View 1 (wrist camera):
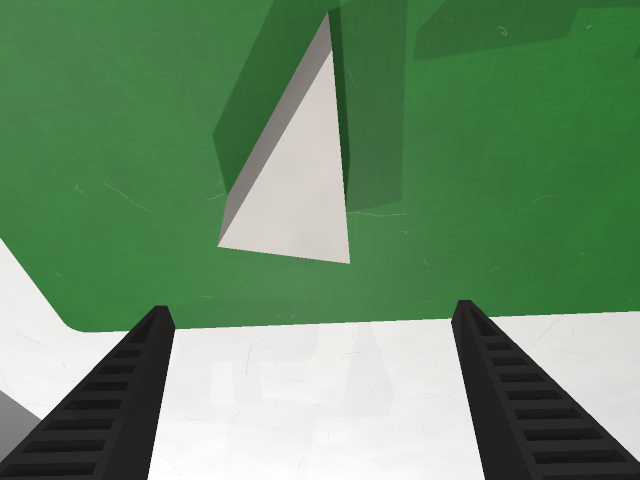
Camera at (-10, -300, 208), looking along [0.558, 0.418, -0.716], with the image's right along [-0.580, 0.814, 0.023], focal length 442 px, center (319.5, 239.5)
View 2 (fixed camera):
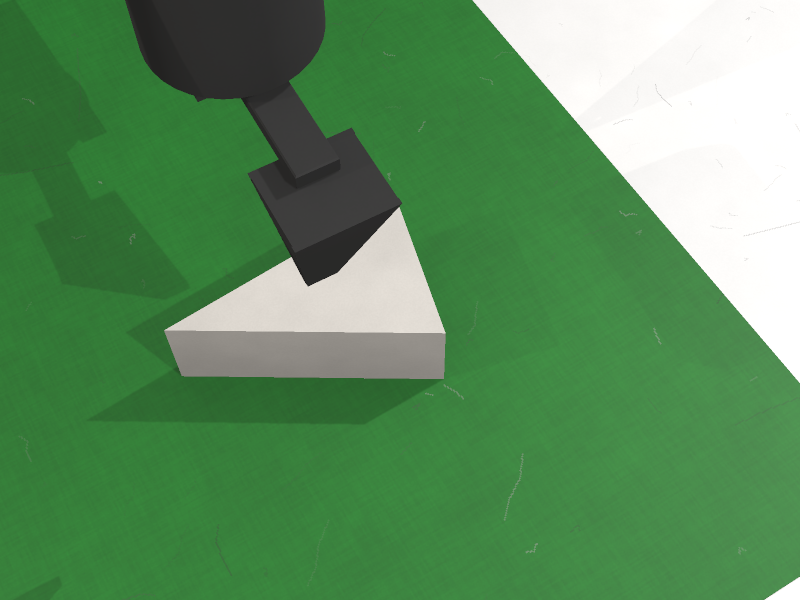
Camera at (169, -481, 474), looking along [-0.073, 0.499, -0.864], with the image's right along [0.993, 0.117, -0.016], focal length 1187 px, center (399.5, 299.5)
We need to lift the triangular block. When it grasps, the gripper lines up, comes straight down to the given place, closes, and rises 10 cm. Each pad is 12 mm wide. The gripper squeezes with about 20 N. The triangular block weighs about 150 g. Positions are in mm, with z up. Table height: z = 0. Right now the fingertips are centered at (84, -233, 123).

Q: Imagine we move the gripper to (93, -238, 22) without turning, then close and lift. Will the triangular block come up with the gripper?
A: Yes

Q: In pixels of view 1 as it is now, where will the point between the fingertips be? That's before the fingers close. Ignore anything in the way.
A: (293, 150)

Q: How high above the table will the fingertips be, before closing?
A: 22 mm

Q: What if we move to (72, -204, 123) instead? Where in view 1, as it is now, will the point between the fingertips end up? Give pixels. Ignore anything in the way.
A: (405, 326)

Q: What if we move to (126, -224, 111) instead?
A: (272, 348)

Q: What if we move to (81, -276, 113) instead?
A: (198, 232)

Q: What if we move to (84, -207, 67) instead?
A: (361, 227)

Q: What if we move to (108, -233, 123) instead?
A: (273, 349)

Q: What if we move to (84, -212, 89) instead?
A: (357, 259)

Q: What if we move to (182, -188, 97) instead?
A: (276, 395)

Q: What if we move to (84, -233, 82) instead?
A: (312, 226)
